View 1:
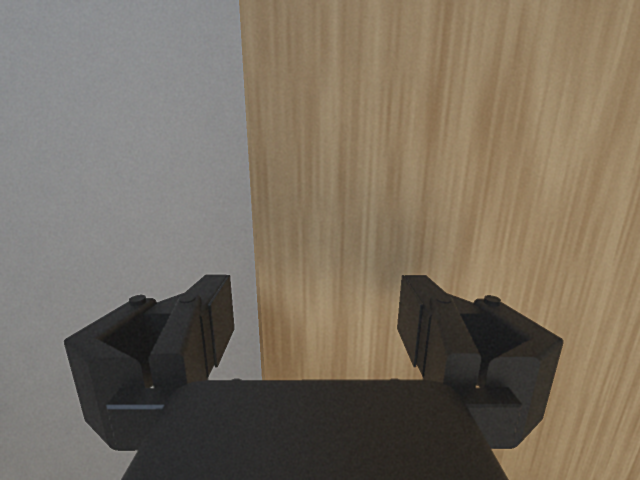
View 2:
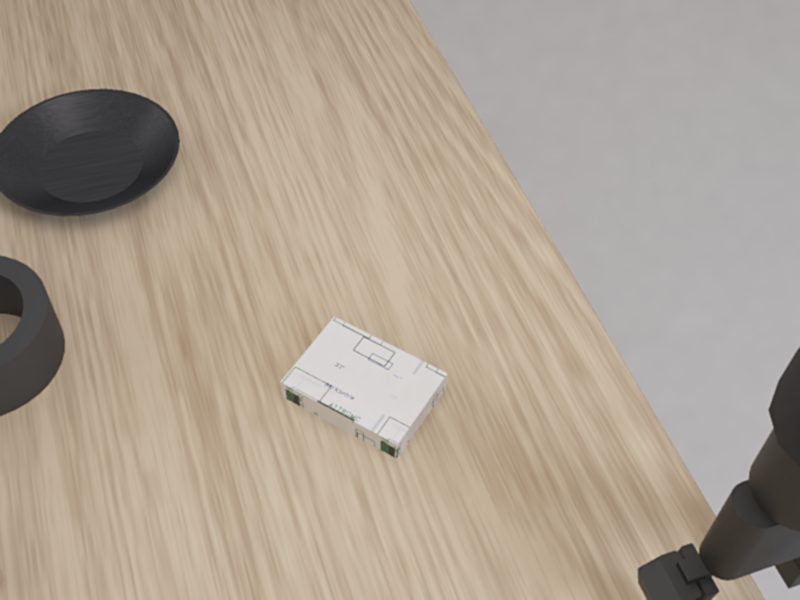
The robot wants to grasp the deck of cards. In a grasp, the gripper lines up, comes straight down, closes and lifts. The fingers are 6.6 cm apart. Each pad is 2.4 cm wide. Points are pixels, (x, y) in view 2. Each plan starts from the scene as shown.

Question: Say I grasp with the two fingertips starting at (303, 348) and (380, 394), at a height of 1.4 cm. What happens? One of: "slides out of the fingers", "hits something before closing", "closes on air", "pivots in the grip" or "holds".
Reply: hits something before closing

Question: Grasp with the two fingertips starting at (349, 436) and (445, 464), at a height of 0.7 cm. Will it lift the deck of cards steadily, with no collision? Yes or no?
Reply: No
